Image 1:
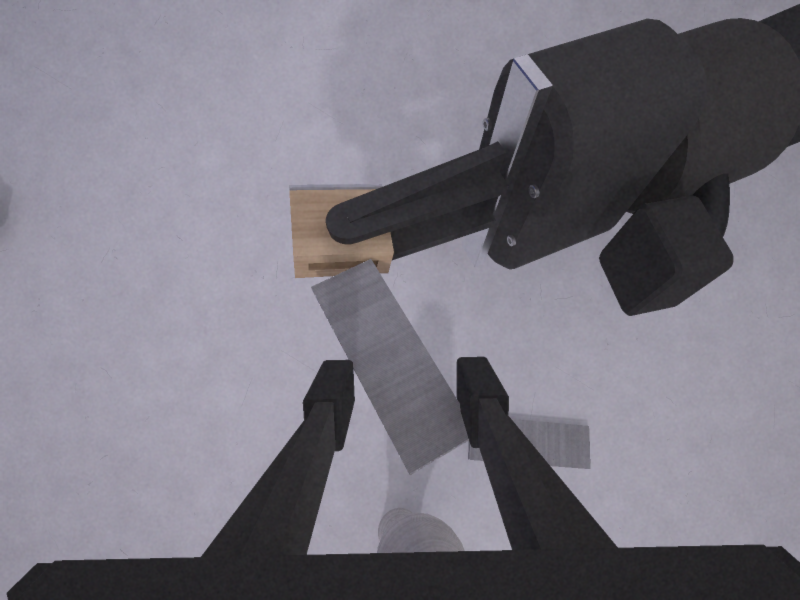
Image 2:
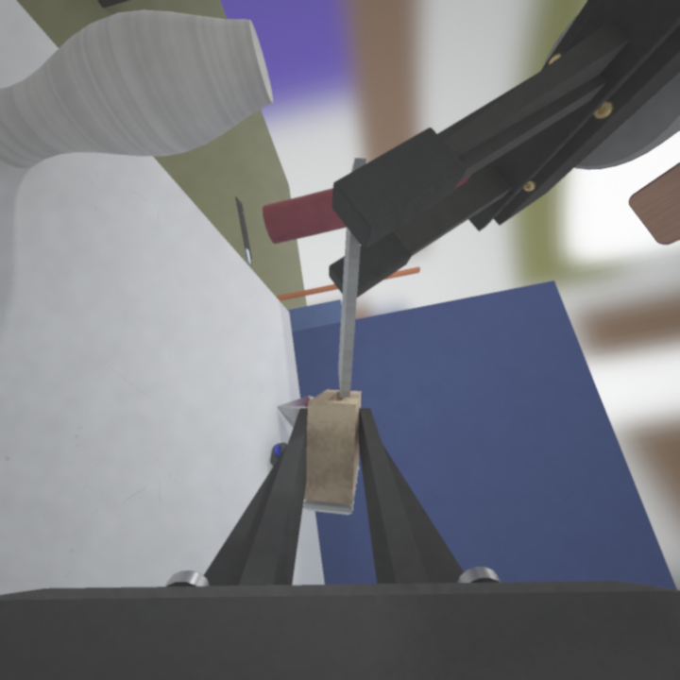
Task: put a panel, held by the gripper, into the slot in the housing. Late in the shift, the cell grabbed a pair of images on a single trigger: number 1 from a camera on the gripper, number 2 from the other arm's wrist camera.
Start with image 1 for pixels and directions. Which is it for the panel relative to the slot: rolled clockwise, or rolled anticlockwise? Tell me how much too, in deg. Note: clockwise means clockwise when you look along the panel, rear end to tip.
anticlockwise, 10°

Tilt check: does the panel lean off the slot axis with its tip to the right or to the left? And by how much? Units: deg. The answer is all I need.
left, 20°

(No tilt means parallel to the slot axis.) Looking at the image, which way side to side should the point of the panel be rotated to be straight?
Right

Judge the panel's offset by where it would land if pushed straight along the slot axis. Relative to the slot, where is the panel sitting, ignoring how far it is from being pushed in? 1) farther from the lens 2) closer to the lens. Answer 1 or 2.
2

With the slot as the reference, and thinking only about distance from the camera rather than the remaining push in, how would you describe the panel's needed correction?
Further from the camera
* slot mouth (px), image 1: (343, 265)
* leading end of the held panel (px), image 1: (341, 274)
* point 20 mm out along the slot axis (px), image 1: (349, 313)
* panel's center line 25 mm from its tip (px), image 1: (373, 329)
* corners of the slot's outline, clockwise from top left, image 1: (308, 263), (378, 260), (377, 267), (308, 270)
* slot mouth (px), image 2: (338, 395)
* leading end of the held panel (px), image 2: (343, 382)
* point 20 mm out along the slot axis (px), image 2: (340, 342)
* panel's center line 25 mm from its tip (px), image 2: (347, 318)
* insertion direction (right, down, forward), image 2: [-0.04, 1.00, -0.07]
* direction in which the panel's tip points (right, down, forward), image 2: [-0.05, 0.96, 0.27]
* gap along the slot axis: 0.48 cm
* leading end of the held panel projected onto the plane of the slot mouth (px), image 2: (343, 395)
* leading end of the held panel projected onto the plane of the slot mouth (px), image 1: (340, 263)

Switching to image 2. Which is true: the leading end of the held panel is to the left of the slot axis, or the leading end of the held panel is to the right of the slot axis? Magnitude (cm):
right, 0.16 cm

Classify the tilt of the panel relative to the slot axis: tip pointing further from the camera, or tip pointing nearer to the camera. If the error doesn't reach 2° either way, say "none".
further

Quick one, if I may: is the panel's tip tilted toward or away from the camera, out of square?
Away
